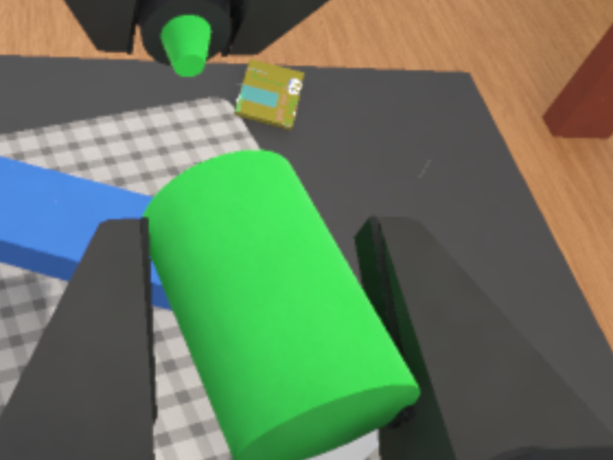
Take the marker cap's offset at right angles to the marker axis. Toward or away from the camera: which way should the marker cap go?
Away from the camera

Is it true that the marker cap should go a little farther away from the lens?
Yes

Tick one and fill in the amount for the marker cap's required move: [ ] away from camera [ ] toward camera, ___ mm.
Away from camera, 2 mm

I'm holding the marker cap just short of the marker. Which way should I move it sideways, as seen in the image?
Left.

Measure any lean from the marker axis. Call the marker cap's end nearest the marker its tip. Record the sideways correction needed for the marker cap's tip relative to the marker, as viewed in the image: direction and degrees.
Right, 16.2°

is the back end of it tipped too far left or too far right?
right
